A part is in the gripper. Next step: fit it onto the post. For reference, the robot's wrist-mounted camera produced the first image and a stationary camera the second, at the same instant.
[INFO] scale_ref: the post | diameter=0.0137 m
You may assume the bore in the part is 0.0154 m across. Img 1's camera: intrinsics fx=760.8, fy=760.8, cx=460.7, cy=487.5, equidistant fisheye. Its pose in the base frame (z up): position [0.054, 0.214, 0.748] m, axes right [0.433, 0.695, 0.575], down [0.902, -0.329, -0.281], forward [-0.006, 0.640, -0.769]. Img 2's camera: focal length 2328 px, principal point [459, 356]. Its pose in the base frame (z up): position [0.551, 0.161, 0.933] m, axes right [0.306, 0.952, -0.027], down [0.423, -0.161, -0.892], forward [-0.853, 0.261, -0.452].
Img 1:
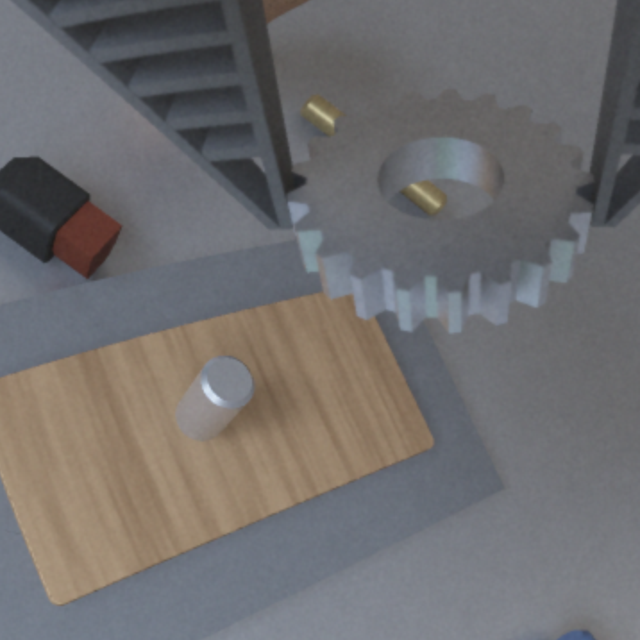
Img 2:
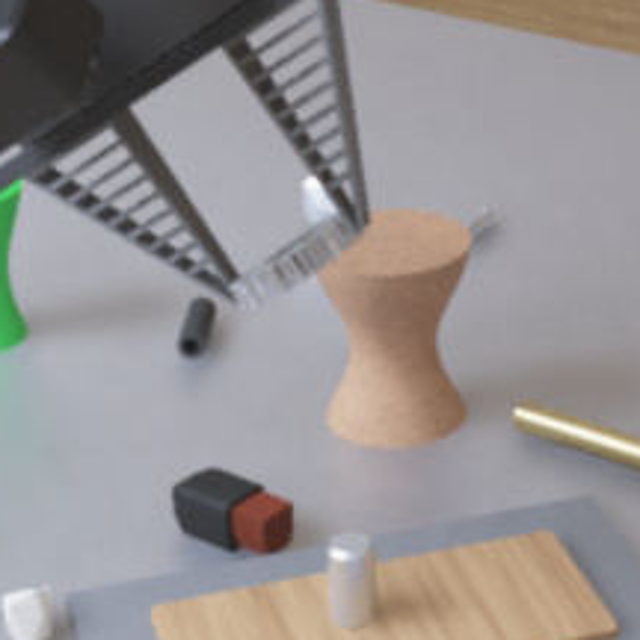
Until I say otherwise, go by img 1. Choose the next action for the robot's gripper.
Tilt the part's back end 34 degrees to the right and 5 degrees toward the bottom of the picture, pivoting on its lower end. Move the part 1.8 mm to the right and 18.3 mm toward the top of the picture. Then slide it straight on.
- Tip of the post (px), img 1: [229, 379]
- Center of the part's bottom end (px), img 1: [441, 217]
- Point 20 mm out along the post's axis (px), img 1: [260, 342]
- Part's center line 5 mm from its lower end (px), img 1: [441, 189]
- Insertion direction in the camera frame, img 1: [-0.57, 0.28, 0.77]
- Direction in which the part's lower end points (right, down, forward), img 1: [-0.01, 0.42, 0.91]
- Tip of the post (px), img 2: [350, 542]
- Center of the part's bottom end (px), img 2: [306, 270]
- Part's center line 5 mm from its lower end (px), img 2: [295, 254]
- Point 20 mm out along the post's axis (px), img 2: [347, 481]
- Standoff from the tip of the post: 92.6 mm
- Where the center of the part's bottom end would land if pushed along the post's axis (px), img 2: [325, 576]
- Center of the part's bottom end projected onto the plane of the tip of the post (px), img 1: [212, 449]
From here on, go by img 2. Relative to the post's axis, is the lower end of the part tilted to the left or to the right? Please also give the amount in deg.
Right, 31 degrees
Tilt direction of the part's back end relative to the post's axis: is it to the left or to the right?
Left
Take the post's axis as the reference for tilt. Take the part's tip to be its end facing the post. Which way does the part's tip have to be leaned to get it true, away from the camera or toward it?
Away
